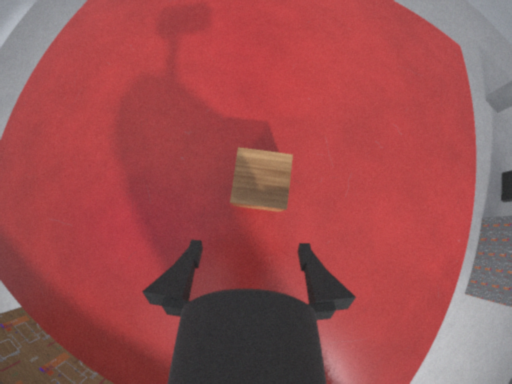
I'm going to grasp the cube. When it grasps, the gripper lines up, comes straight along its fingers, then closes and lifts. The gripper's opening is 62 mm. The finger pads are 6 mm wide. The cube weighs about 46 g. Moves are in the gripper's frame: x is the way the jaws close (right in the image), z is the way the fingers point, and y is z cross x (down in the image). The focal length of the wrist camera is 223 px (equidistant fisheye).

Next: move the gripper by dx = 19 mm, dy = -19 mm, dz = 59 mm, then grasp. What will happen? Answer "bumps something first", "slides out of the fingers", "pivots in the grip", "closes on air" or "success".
bumps something first

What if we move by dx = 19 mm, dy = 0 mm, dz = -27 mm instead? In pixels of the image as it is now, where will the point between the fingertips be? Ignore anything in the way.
[284, 281]

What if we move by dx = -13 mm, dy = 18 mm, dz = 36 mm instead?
[234, 228]
